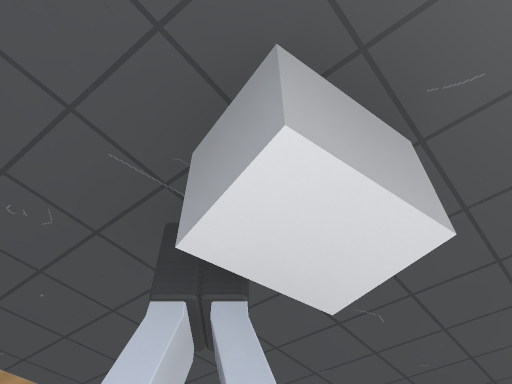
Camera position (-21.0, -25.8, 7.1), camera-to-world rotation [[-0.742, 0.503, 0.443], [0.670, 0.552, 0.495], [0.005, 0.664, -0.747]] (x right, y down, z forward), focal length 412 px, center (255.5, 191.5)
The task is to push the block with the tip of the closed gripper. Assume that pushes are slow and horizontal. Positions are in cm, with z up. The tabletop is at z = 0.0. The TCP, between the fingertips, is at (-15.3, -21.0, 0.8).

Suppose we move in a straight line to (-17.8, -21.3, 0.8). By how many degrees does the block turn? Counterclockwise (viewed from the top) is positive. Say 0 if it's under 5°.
0

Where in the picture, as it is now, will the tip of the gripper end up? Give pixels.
(284, 191)

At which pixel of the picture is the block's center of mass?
(306, 188)
